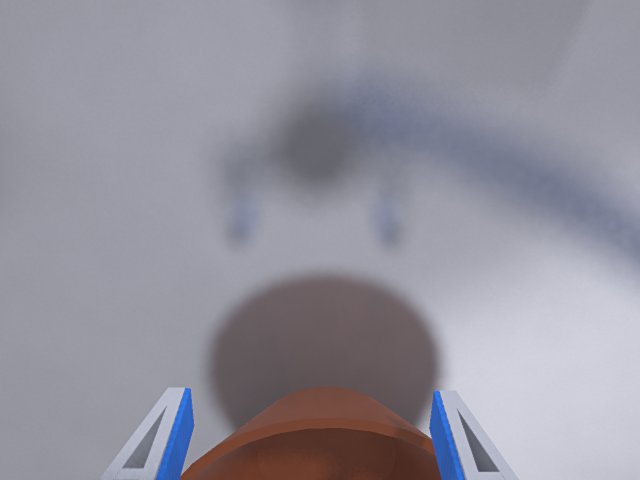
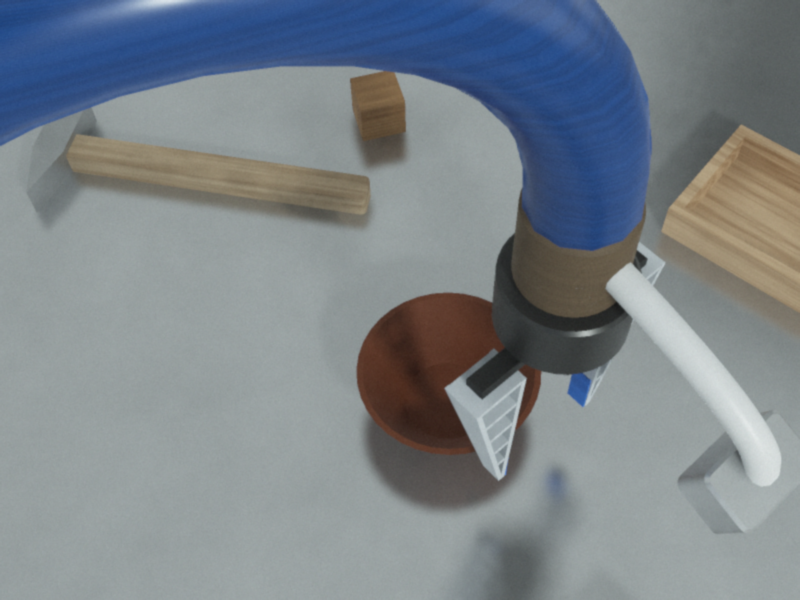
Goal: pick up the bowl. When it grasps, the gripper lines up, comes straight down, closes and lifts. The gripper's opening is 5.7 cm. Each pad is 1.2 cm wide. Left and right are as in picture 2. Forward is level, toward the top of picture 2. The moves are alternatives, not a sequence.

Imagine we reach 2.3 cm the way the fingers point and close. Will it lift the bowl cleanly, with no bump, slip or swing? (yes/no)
no

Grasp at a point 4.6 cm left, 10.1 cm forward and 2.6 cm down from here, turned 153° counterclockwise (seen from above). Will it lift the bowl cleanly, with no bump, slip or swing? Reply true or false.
false

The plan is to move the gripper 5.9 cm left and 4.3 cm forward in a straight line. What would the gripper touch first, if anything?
Nothing
